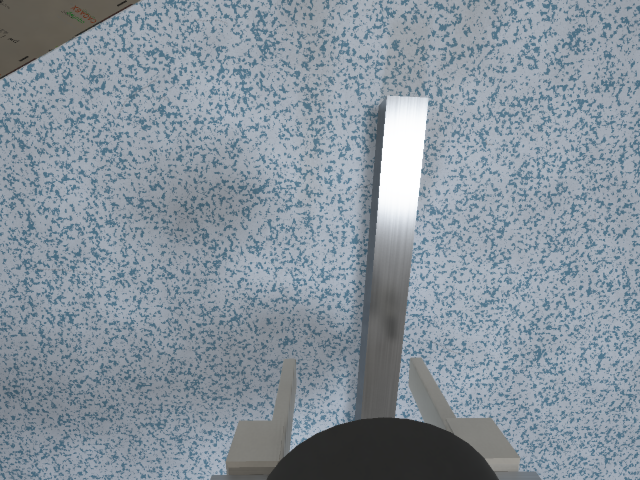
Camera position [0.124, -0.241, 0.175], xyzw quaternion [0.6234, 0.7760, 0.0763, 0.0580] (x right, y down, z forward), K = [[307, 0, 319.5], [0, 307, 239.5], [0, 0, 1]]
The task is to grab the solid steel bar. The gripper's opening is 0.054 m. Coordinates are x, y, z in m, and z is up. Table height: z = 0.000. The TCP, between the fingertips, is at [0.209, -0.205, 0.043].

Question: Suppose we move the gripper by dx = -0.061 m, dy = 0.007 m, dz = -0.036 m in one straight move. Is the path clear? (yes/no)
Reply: yes

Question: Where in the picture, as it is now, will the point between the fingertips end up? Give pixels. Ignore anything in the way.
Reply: [383, 238]
